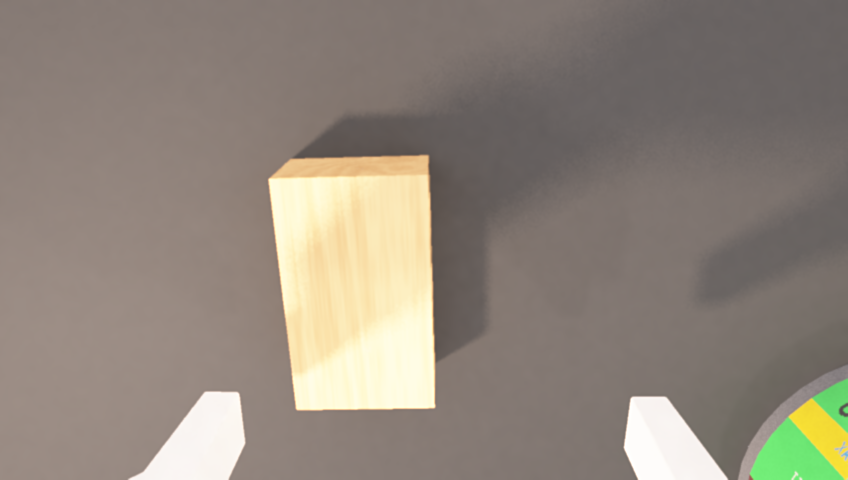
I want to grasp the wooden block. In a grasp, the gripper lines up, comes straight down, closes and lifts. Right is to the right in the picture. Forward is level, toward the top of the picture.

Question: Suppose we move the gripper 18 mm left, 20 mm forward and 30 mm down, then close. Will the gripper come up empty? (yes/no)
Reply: no

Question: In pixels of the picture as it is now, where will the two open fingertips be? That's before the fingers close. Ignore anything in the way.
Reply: [201, 282] and [531, 285]

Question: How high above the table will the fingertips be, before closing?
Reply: 7 mm

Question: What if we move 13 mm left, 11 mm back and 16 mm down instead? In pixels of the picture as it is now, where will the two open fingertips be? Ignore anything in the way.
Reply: [216, 414] and [554, 418]

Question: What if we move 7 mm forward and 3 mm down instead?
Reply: [242, 386] and [627, 390]
